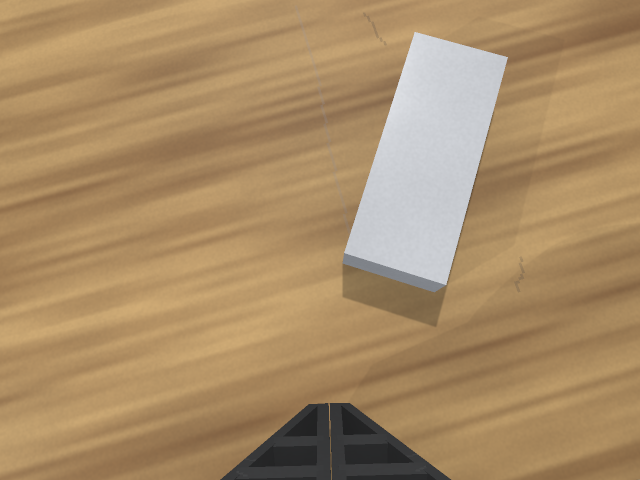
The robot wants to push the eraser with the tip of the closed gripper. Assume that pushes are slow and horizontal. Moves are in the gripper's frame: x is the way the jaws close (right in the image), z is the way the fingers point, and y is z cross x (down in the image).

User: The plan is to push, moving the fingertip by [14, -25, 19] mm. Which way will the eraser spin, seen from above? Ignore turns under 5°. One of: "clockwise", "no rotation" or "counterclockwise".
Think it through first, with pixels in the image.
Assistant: The push goes from [329, 418] to [389, 257].
In the image, it goes mostly up.
The center of mass is at [424, 161].
The push's line passes through the center of mass.
Pushing up, through the center of mass, slides it with almost no turn.
Answer: no rotation

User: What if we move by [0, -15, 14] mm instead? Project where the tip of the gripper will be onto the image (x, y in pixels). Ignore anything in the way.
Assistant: [326, 312]

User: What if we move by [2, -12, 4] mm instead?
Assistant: [336, 354]
